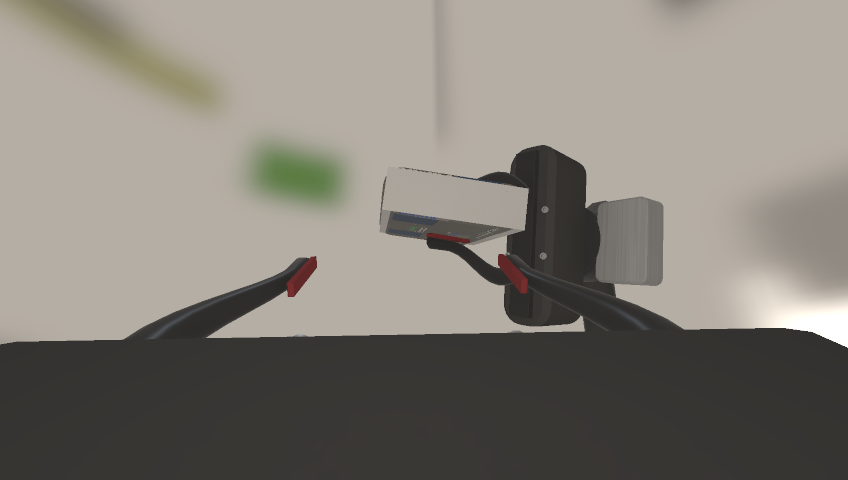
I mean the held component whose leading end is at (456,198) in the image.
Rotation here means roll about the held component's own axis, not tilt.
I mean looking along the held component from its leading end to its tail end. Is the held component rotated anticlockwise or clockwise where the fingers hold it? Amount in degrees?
3° clockwise
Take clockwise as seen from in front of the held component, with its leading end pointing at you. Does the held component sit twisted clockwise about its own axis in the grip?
yes
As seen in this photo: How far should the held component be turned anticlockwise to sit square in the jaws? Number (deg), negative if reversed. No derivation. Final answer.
+3
